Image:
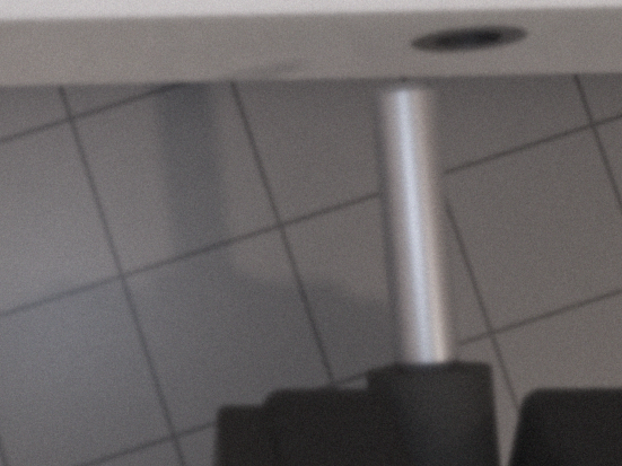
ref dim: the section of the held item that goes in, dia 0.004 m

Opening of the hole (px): (468, 39)
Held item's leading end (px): (402, 85)
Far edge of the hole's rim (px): (467, 45)
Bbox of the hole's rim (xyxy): [434, 31, 502, 46]
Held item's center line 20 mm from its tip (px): (430, 400)
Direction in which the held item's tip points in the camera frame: [-0.09, -1.00, 0.01]
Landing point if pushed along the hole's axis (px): (399, 32)
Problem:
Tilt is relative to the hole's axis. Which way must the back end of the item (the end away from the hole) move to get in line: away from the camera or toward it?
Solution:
Toward it
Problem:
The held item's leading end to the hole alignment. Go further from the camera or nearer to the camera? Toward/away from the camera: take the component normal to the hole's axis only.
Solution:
Further
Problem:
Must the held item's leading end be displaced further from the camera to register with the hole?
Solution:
Yes
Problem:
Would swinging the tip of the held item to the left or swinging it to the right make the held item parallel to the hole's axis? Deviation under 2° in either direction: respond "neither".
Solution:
Right
